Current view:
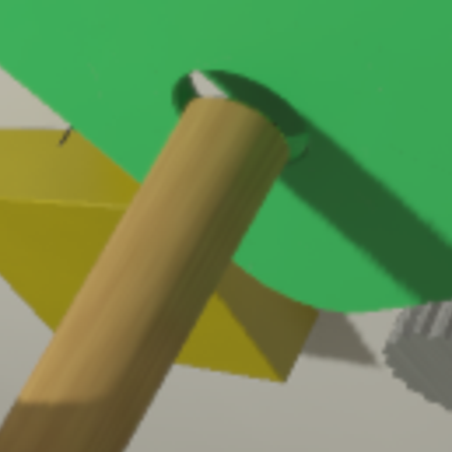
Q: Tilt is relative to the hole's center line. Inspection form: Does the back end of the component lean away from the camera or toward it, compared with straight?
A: The back end leans 5.6° away from the camera.
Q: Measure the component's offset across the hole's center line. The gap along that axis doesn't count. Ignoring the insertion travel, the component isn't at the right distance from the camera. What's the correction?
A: Move it farther from the camera.
